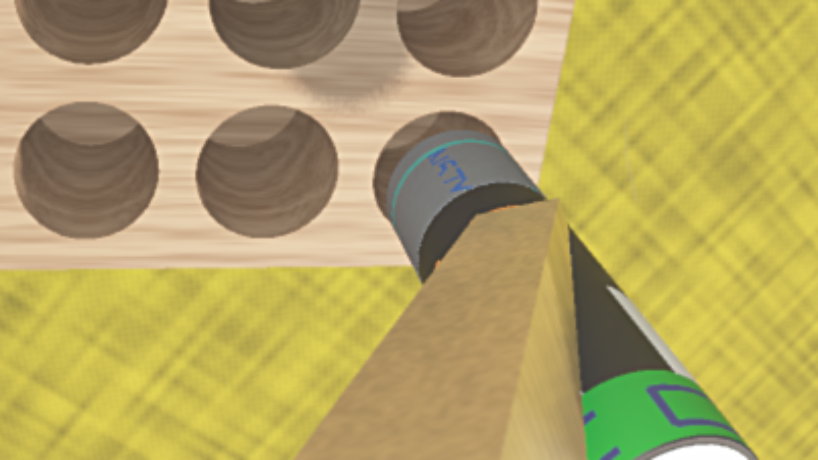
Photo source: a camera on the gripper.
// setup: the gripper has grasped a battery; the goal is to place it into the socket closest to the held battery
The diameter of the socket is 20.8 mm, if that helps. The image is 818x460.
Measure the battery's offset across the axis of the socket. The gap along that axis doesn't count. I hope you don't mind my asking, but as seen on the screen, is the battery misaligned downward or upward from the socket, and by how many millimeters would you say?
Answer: Upward, 5.8 mm
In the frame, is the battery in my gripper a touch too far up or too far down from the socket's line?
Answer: up
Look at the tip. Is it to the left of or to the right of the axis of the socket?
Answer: Left
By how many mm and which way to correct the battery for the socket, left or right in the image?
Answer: 2.8 mm right
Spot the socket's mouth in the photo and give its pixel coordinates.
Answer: (440, 176)
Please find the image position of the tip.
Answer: (452, 192)
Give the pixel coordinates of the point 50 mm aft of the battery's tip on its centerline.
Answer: (603, 419)
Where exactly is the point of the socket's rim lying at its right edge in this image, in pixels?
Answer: (506, 165)
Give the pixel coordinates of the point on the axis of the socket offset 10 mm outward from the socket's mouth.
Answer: (459, 205)
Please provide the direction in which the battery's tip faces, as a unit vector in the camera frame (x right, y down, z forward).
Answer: [-0.36, -0.48, 0.80]
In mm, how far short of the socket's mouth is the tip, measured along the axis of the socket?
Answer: 16.9 mm
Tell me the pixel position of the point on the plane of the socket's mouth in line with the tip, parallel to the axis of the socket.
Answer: (420, 143)
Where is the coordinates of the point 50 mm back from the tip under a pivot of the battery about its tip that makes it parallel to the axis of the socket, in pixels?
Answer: (602, 418)
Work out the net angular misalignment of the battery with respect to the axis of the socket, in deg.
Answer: 0°
